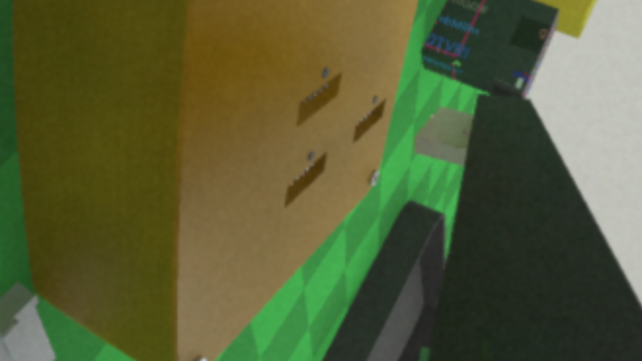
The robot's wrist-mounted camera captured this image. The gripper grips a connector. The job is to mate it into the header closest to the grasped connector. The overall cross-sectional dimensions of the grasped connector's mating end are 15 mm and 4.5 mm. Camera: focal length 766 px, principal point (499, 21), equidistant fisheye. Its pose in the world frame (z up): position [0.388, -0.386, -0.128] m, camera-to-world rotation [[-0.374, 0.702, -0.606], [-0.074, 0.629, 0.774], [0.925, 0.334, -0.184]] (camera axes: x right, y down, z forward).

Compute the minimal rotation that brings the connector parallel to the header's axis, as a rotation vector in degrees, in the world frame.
[-7, 4, 0]
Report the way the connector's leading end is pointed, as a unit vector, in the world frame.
[0.07, 0.13, -0.99]
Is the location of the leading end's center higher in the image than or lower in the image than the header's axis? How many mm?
Higher, 3 mm
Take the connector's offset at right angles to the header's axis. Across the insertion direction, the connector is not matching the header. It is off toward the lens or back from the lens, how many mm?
Back from the lens, 5 mm.
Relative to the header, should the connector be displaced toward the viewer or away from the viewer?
Toward the viewer
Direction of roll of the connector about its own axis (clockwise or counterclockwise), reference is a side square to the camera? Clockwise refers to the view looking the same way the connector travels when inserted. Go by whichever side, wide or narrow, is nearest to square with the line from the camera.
Counterclockwise
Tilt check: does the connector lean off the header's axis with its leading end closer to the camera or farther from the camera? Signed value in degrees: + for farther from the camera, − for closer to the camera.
4.6
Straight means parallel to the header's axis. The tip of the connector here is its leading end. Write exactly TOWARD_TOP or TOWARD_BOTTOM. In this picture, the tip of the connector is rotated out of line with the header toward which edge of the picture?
TOWARD_BOTTOM
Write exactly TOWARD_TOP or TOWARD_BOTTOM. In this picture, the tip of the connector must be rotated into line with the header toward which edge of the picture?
TOWARD_TOP
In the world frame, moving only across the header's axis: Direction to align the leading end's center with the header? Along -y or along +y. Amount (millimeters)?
-y, 3 mm
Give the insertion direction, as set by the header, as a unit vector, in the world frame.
[0.00, 0.00, -1.00]
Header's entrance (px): (369, 120)
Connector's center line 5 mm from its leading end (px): (447, 134)
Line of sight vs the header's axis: 73.0°
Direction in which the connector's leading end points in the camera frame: [-0.95, -0.20, 0.24]
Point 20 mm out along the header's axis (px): (452, 154)
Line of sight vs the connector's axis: 72.8°
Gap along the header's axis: 12 mm
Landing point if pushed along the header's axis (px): (380, 110)
